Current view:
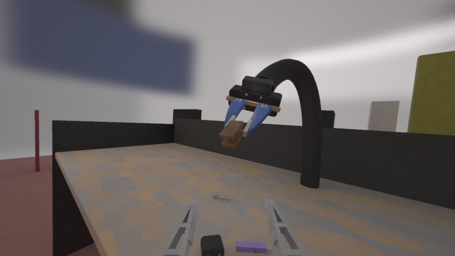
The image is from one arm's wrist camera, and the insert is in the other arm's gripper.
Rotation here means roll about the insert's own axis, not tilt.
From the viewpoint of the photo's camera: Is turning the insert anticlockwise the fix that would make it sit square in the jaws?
no
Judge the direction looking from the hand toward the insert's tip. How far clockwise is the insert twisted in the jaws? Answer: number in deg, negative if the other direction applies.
16
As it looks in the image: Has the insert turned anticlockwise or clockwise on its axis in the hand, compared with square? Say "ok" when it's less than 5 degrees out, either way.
anticlockwise
